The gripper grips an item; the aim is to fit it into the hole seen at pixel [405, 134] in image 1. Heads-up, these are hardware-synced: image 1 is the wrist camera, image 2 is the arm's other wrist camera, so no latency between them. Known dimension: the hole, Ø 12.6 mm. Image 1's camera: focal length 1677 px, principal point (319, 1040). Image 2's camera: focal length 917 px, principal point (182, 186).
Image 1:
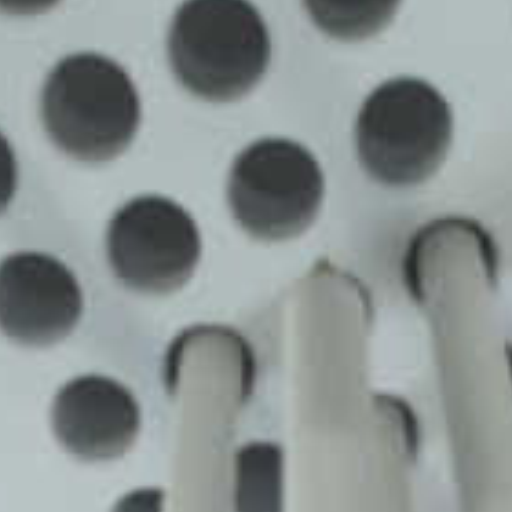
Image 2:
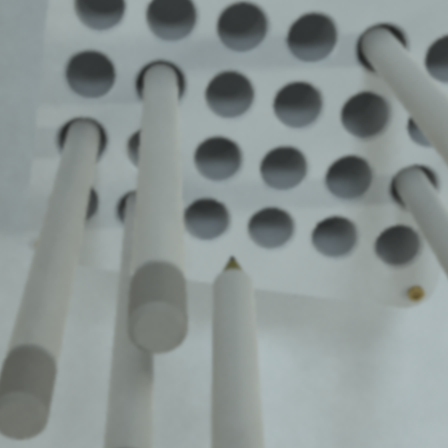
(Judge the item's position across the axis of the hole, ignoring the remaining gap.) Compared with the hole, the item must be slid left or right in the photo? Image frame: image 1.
Right
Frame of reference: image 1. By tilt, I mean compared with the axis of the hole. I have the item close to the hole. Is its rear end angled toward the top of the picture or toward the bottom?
Bottom
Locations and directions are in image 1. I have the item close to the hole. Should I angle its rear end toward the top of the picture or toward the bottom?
Top
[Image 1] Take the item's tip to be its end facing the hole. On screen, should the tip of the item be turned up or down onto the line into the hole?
down
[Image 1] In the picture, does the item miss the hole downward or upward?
It misses downward in the picture.
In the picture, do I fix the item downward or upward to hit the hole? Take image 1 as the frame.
Fix it upward in the picture.
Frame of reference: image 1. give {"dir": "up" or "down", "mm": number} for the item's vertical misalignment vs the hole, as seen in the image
{"dir": "down", "mm": 2.1}
